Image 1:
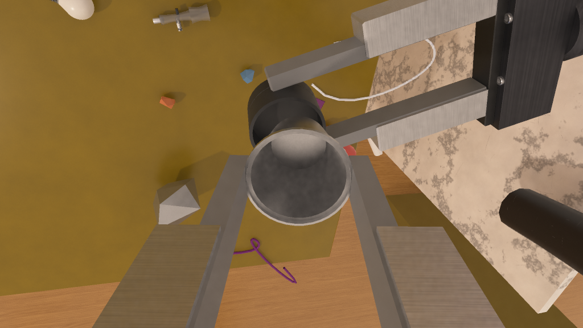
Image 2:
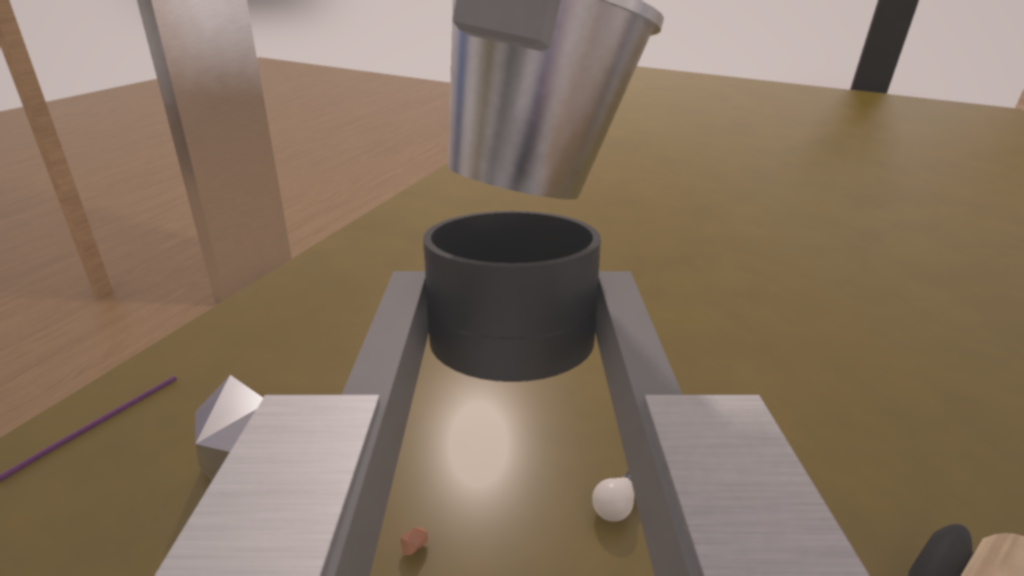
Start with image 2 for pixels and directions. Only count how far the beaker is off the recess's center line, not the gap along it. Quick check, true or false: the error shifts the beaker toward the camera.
True

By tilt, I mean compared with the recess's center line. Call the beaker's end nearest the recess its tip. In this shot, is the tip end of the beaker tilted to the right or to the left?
It's tilted to the left.

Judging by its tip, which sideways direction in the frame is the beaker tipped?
Left

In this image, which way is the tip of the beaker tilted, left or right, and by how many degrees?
Left, 13 degrees

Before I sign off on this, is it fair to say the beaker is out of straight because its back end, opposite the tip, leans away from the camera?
Yes

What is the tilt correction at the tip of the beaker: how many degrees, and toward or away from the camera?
6° away from the camera
